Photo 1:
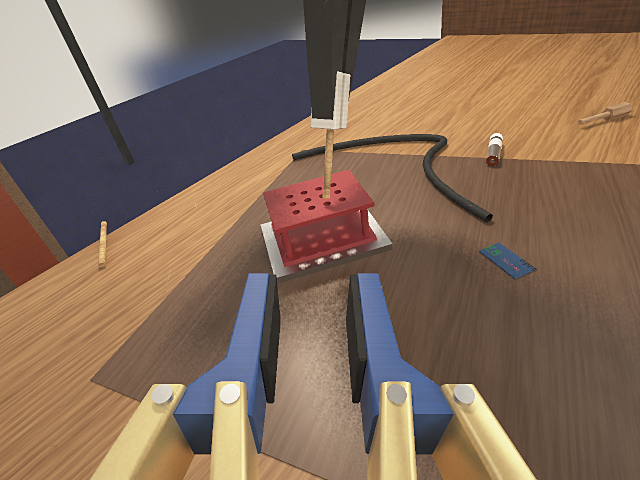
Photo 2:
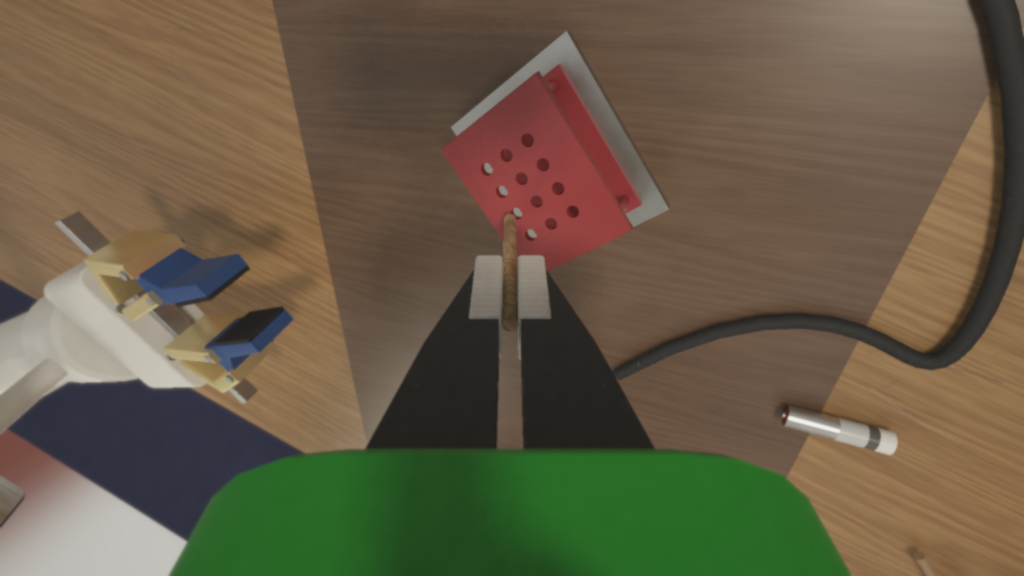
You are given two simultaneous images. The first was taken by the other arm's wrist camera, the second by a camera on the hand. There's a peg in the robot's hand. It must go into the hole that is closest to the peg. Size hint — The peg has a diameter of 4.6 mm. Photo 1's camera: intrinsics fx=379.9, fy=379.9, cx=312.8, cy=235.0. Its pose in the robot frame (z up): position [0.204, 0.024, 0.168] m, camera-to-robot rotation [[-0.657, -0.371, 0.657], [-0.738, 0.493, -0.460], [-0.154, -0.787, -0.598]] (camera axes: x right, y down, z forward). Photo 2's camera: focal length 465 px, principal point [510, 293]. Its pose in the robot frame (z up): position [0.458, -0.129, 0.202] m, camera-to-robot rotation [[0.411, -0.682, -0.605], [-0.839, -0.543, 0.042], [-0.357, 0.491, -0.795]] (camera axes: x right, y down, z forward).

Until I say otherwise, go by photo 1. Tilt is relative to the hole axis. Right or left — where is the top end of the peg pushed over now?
It is pushed over to the right.
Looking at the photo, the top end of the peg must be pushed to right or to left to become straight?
left
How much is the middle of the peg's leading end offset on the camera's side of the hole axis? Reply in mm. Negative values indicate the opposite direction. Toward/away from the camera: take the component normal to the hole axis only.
0.9
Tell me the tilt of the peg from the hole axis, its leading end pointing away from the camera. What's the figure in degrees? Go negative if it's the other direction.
-18
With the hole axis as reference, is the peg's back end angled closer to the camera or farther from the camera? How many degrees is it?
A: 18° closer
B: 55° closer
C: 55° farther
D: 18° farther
D
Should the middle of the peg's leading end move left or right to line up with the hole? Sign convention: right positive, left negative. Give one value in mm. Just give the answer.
0.0
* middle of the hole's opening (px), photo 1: [327, 203]
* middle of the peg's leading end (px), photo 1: [326, 197]
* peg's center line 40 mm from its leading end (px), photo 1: [330, 132]
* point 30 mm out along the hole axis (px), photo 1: [320, 161]
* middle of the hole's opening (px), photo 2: [516, 213]
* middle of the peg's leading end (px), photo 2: [510, 219]
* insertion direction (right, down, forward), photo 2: [0.36, -0.49, 0.79]
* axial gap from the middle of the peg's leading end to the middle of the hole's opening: 5.1 mm
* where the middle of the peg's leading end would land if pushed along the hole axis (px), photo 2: [514, 214]
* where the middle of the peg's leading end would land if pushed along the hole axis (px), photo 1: [327, 204]
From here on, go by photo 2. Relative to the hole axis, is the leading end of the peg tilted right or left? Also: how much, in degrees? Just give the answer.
left, 21°
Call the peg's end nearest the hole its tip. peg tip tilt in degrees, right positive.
-21
